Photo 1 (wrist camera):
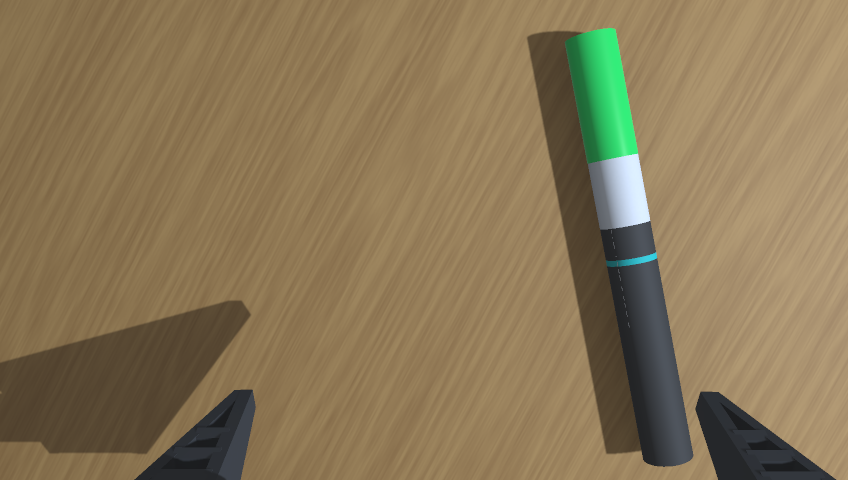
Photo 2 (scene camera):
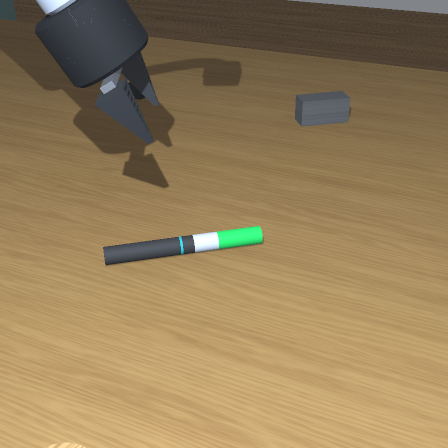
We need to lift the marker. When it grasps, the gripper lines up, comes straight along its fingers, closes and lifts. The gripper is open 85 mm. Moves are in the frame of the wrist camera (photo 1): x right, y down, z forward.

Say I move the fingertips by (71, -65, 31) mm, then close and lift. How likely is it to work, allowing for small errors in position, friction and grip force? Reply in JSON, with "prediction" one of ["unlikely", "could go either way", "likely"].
{"prediction": "unlikely"}

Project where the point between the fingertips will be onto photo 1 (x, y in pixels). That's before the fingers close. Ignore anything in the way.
(764, 93)

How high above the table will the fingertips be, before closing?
68 mm
